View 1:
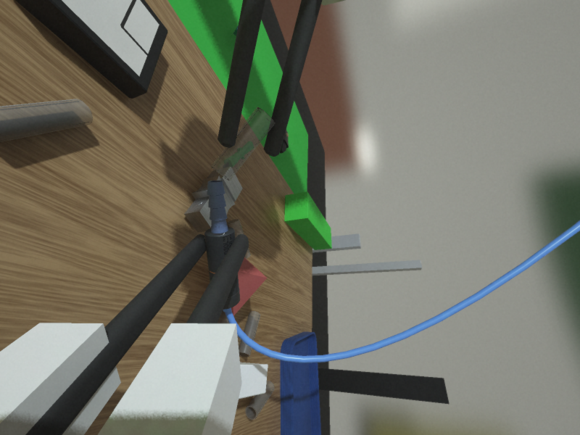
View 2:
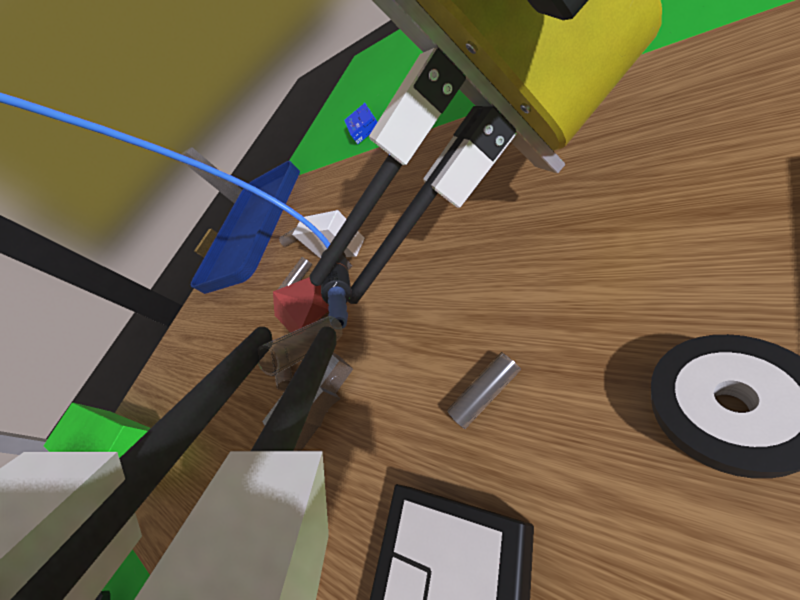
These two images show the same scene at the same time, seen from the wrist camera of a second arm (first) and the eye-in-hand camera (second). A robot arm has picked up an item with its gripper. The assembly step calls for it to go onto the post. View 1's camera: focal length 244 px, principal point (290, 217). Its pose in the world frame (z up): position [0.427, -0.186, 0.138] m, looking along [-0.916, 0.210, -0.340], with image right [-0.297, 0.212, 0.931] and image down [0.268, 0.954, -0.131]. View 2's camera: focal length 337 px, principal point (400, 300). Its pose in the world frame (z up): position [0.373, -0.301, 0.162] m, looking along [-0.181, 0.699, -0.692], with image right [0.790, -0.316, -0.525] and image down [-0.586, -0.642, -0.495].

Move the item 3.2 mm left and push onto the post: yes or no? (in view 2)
No. That move goes the wrong way. Tilt the item's rear end 38° right and 17° farther from the camera, pivoting on its leading end. Move the item 3.2 mm right. Then slide it straight on.
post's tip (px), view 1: (215, 181)
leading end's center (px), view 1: (220, 173)
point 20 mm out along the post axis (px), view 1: (211, 142)
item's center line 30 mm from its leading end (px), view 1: (255, 129)
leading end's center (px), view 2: (332, 328)
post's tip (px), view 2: (339, 323)
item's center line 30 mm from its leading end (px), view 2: (285, 351)
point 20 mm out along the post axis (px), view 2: (341, 350)
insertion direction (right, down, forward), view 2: [-0.20, -0.52, 0.83]
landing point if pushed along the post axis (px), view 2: (332, 323)
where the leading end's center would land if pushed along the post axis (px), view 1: (221, 180)

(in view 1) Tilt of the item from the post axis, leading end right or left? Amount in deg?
left, 41°

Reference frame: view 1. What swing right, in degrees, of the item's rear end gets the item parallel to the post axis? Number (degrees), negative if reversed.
-41
